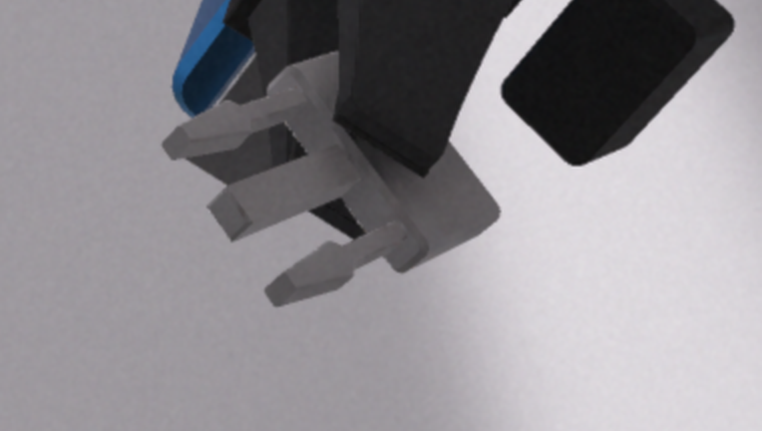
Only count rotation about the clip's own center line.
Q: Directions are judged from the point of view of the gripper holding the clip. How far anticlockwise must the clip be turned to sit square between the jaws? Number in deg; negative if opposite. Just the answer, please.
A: -6.9
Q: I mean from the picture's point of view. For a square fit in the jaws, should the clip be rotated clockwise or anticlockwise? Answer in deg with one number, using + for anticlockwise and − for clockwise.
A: 6.9
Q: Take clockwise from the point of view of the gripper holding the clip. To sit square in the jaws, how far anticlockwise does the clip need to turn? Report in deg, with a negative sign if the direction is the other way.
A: -6.9
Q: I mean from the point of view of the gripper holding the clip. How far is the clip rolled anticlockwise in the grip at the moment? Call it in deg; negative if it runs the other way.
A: 6.9
